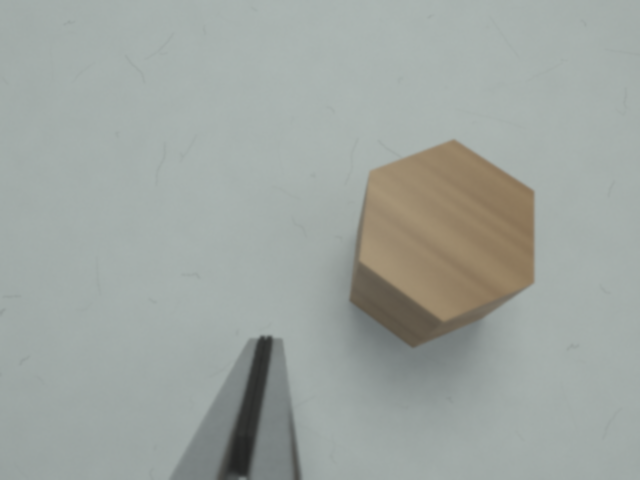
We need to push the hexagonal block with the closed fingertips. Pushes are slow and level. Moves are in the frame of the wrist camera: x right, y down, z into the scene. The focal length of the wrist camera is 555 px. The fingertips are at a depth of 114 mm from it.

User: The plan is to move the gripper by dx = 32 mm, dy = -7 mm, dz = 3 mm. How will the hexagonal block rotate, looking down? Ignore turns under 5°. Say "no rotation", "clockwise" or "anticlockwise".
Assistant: anticlockwise

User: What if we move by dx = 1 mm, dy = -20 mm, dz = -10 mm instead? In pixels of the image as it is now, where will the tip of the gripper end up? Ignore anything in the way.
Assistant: [265, 257]

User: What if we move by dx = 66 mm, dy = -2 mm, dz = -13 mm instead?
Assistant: [621, 352]
